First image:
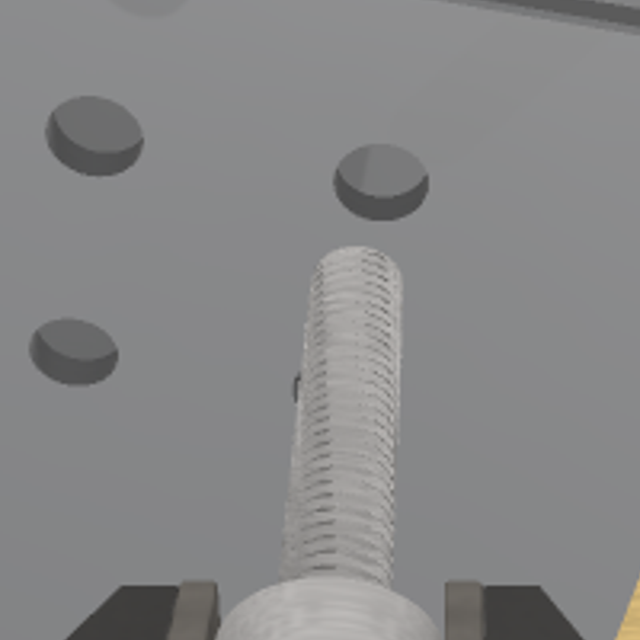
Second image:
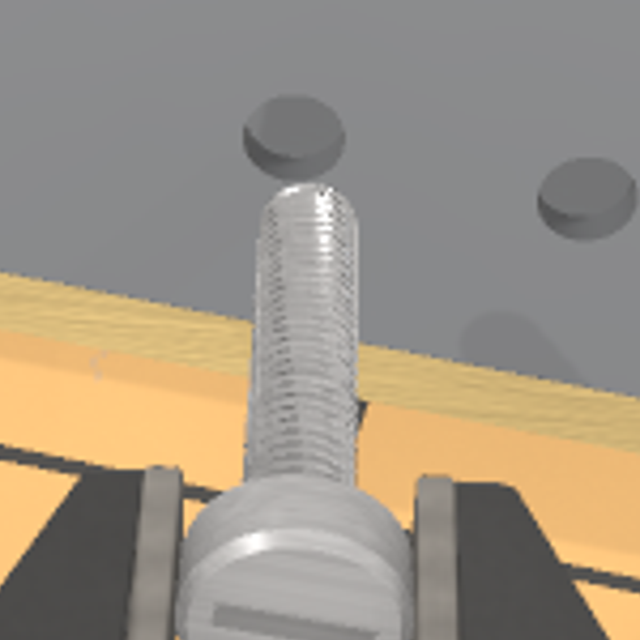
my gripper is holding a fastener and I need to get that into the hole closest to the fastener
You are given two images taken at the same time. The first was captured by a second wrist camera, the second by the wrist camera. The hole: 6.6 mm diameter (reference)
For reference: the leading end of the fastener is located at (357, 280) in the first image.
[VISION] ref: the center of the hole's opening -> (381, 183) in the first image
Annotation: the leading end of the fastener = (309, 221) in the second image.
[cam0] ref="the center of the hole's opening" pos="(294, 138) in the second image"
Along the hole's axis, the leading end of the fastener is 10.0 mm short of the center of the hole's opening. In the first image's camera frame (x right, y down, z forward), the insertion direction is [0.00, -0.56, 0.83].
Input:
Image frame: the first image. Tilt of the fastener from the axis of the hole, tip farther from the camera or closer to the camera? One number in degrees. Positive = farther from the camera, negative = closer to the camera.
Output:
0

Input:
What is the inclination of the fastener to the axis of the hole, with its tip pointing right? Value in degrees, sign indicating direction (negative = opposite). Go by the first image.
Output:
0

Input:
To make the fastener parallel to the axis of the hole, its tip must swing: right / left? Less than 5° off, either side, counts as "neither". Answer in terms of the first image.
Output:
neither

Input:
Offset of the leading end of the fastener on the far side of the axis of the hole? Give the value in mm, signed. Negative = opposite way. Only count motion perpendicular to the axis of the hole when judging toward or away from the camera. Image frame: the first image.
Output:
1

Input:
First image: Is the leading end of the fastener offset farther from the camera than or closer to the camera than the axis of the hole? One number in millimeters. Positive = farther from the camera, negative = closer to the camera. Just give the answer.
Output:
1
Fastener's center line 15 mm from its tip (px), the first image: (345, 447)
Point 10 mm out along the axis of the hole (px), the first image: (375, 274)
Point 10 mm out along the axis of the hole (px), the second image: (289, 227)
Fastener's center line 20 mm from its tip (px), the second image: (301, 438)
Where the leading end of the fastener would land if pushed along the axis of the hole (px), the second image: (312, 133)
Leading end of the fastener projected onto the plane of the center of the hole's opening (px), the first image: (364, 188)

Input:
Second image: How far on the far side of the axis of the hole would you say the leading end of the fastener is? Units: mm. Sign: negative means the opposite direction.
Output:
0
